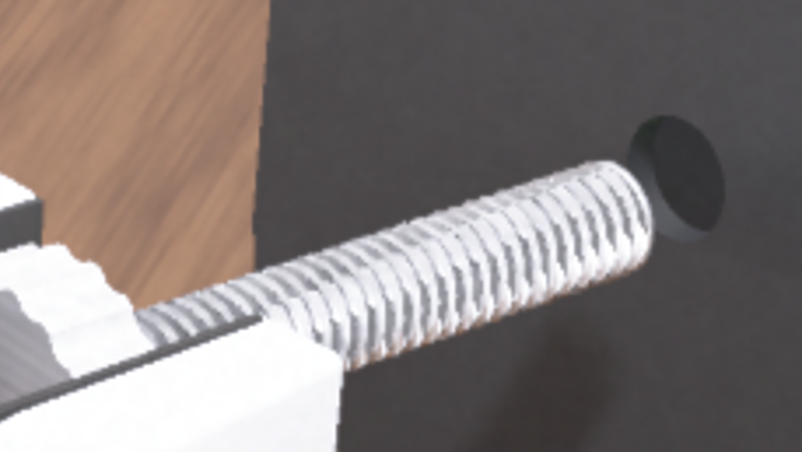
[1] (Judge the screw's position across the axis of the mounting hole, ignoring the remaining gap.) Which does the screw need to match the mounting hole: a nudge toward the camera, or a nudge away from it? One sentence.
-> It needs a nudge away from the camera.
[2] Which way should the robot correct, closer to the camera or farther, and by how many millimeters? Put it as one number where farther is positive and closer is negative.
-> +1 mm
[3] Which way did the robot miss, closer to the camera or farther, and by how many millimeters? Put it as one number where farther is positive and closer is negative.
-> -1 mm
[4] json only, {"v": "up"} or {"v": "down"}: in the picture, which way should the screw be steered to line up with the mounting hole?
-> {"v": "up"}
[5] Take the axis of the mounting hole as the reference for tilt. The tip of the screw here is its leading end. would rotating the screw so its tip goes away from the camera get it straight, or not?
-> yes
